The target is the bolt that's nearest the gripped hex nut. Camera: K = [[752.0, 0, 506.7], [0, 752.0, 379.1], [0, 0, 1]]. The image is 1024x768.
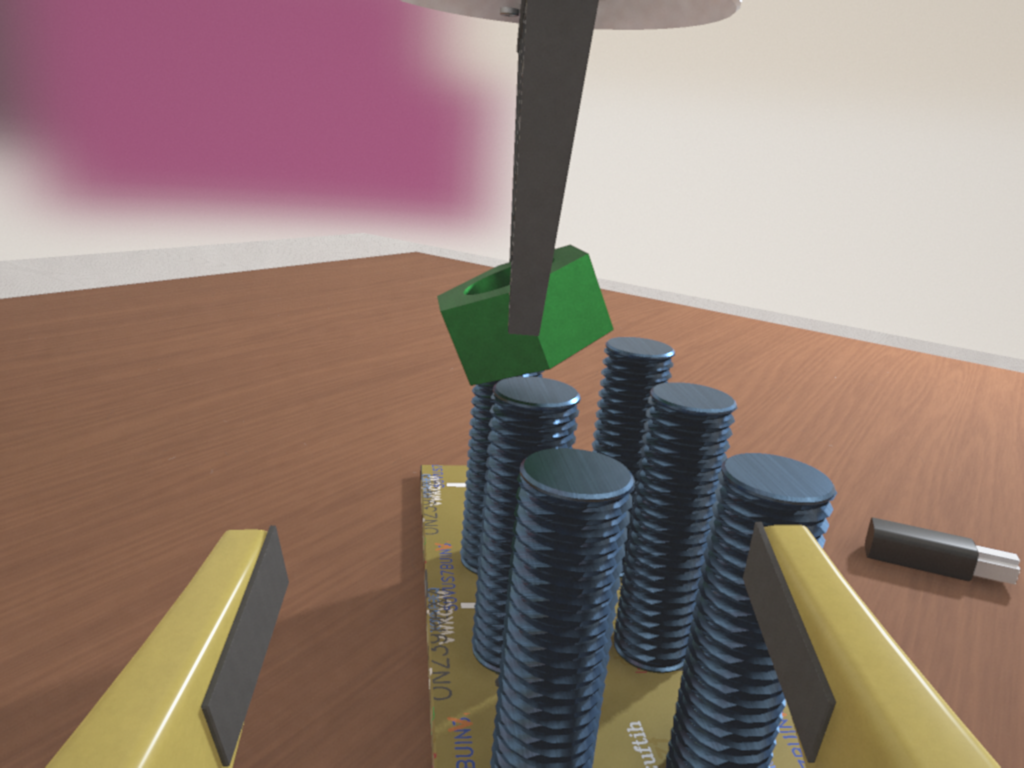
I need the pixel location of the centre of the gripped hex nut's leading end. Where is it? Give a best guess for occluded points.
[535, 348]
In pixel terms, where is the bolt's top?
[536, 389]
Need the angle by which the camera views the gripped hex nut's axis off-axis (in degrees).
74°
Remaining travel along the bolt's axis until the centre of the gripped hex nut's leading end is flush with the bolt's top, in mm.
10.7 mm
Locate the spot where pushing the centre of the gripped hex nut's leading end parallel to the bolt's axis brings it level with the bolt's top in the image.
[531, 386]
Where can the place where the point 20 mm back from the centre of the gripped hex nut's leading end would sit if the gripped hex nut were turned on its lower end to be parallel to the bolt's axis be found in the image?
[542, 272]
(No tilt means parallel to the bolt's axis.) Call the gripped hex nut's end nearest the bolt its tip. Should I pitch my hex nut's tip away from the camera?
No.
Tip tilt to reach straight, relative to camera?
2° toward the camera.
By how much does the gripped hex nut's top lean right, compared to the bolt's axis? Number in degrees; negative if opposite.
-25
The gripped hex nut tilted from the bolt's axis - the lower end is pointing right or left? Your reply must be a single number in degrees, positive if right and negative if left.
25
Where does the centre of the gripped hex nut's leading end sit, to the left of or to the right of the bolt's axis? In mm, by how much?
Left, 1.4 mm
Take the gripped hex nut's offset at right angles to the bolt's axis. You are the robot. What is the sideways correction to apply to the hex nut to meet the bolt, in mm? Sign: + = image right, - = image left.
+1.4 mm
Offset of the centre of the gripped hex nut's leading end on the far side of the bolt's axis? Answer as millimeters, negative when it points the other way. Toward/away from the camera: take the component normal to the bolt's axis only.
1.8
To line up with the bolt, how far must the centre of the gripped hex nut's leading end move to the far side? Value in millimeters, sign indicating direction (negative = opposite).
-1.8
